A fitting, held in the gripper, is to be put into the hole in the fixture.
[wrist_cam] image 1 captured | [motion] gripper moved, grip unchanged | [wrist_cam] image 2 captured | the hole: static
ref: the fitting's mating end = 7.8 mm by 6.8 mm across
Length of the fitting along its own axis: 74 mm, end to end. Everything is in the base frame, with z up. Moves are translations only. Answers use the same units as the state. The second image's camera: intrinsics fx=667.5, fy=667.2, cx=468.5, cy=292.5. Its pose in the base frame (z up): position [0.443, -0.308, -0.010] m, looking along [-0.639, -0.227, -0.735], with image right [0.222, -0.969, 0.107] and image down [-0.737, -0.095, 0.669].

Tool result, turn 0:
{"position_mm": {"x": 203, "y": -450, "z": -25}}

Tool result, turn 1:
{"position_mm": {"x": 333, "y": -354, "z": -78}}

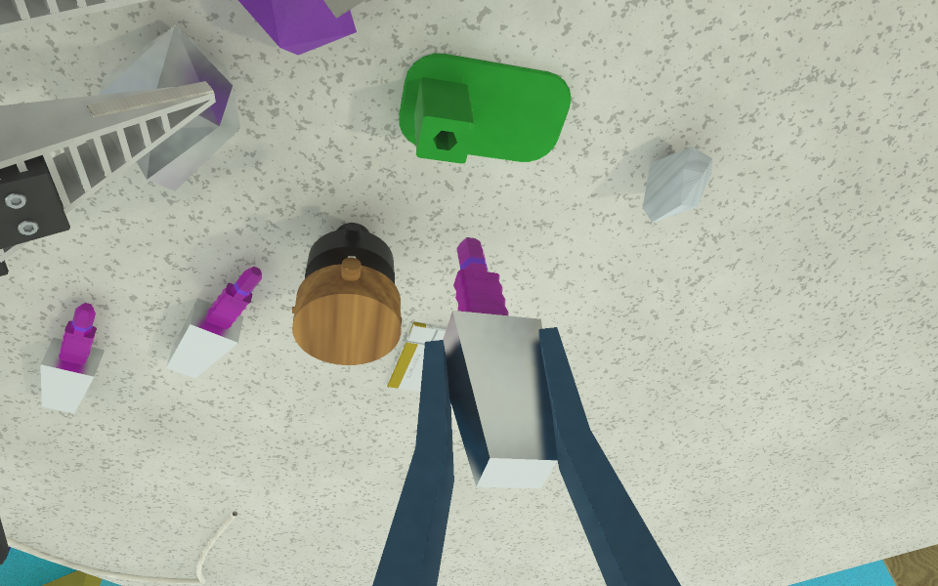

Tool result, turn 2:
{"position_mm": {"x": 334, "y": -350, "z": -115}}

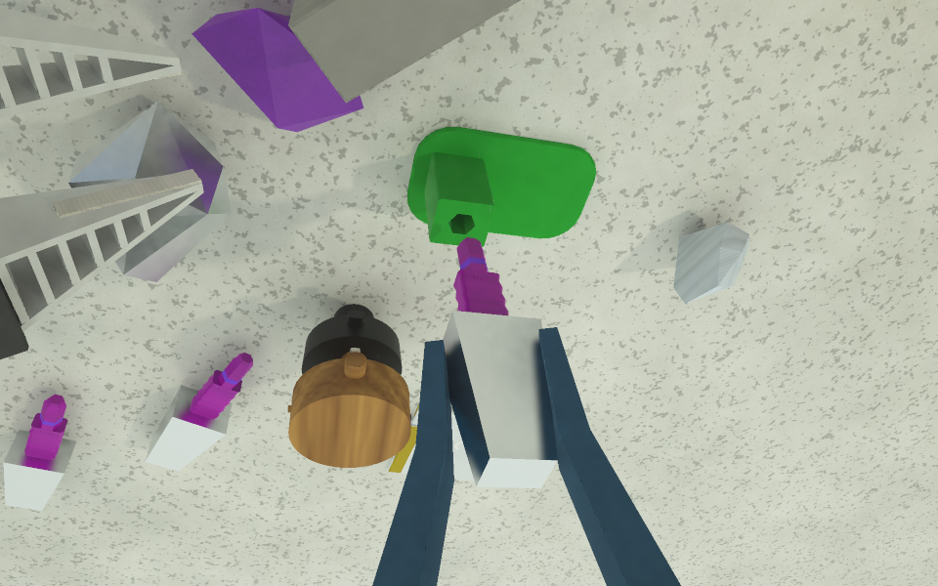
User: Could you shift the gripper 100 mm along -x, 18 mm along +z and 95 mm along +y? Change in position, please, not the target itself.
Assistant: {"x": -100, "y": 95, "z": 18}
